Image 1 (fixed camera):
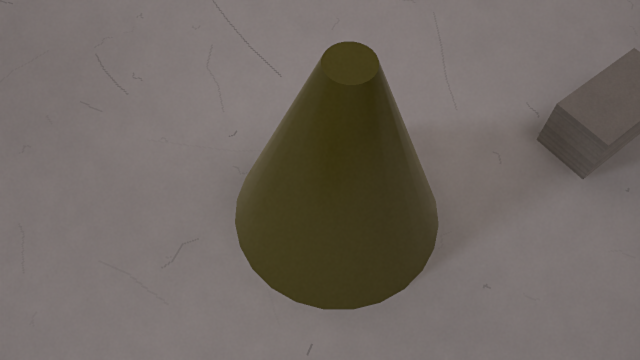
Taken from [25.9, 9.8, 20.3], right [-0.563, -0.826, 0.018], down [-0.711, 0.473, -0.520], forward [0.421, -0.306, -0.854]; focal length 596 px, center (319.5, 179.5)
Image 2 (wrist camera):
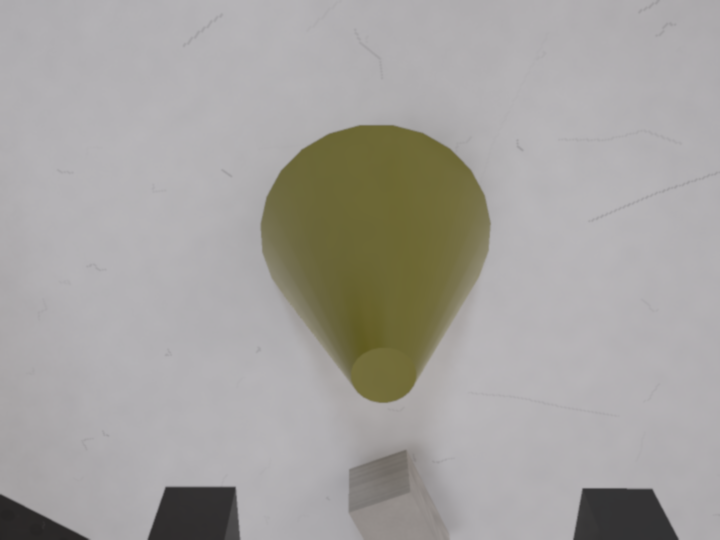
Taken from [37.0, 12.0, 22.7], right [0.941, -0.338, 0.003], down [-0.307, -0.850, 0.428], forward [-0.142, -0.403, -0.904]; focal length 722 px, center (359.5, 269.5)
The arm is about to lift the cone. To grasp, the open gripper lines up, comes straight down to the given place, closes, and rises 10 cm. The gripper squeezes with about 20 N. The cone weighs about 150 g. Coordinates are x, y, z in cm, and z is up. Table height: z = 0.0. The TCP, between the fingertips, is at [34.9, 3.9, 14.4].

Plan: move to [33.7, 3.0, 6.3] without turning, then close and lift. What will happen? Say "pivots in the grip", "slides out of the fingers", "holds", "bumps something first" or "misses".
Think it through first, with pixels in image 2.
Open fingertips: [258, 330] and [452, 331]
Their height above the table: 6.3 cm
Way in: clear.
The fingers overlap it by 2.1 cm from their tips.
Width at the pads: 2.9 cm
Once gripped, the pads press on it about 20° from head-on.
Weight: about 150 g
Center of mass: [377, 270], 0.0 cm horizontally from the middle of where it's gripped
The pads can hold that.
Answer: holds
